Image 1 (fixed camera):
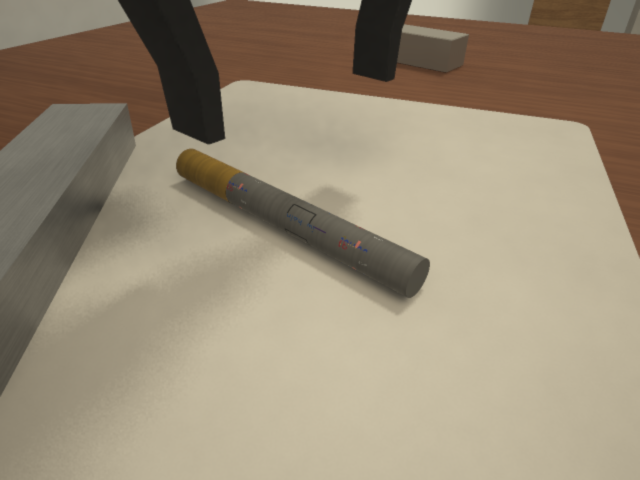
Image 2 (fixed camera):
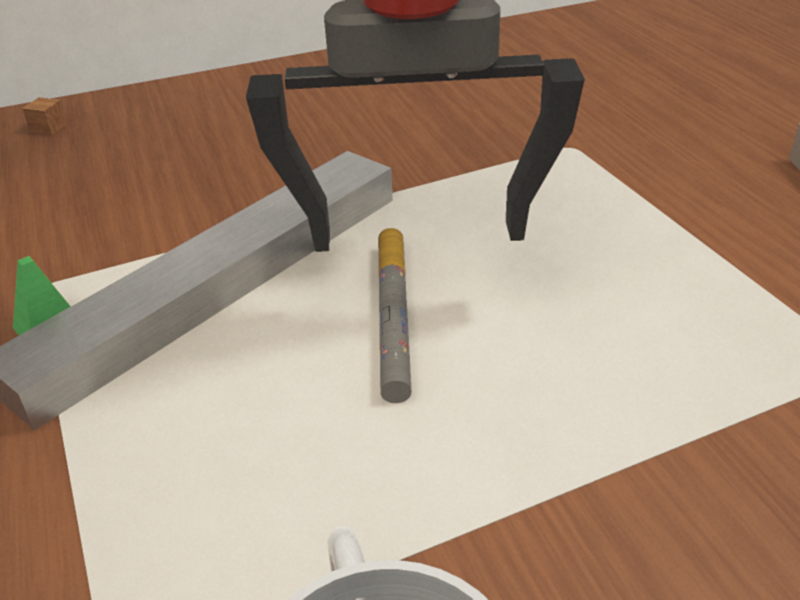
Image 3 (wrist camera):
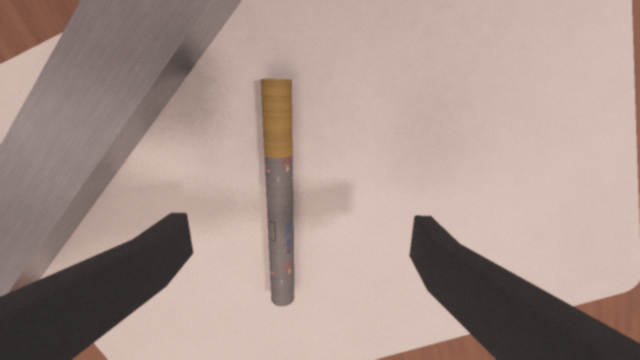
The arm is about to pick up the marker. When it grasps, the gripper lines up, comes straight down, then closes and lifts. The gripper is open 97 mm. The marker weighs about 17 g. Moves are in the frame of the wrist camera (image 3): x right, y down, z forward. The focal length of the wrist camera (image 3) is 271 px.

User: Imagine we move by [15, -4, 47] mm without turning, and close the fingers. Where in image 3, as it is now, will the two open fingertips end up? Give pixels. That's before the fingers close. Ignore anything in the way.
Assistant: [251, 212] and [410, 214]

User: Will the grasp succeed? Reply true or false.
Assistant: true

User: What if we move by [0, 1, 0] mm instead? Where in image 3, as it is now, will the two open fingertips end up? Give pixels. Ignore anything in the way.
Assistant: [190, 235] and [411, 238]
